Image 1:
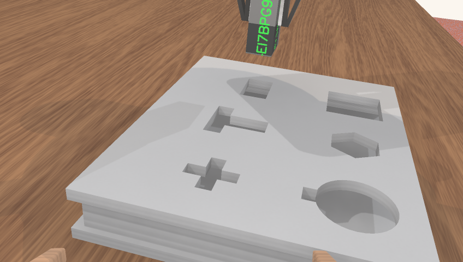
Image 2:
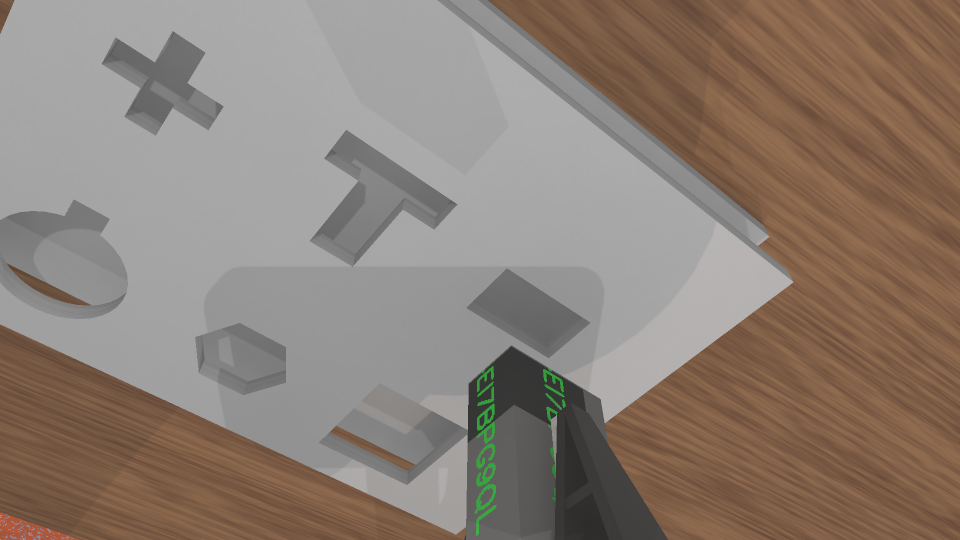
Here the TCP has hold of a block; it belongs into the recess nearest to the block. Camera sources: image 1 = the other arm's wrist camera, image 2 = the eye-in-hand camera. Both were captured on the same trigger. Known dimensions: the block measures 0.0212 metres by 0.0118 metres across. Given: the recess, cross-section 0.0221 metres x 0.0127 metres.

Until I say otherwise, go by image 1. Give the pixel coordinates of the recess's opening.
(257, 88)
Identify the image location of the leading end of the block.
(262, 48)
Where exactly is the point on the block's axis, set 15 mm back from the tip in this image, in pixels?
(266, 16)
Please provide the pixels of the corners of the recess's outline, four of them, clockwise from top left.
(249, 78), (273, 82), (265, 99), (239, 94)
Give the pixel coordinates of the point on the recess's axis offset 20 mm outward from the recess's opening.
(261, 49)
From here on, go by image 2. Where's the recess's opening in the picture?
(528, 315)
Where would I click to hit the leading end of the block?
(535, 390)
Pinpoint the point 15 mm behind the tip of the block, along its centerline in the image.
(540, 457)
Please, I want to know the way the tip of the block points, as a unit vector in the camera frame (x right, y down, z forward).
[0.00, -0.61, 0.80]
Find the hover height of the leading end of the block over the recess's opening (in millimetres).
20.2
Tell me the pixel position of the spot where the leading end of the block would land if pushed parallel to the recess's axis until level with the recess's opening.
(529, 317)
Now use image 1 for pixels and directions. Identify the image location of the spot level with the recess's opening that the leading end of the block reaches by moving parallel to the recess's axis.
(257, 88)
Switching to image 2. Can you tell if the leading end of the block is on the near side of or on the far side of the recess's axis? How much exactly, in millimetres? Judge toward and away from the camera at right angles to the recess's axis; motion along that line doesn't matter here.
0.4 mm to the far side
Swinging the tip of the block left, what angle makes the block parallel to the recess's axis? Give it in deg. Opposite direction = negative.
0
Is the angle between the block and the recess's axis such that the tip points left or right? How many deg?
0°
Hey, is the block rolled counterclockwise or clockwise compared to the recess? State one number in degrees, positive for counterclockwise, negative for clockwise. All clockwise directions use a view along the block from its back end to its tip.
0
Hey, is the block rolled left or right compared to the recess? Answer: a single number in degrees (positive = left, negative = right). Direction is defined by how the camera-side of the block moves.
0
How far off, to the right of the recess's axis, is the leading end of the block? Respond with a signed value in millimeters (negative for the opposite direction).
0.1
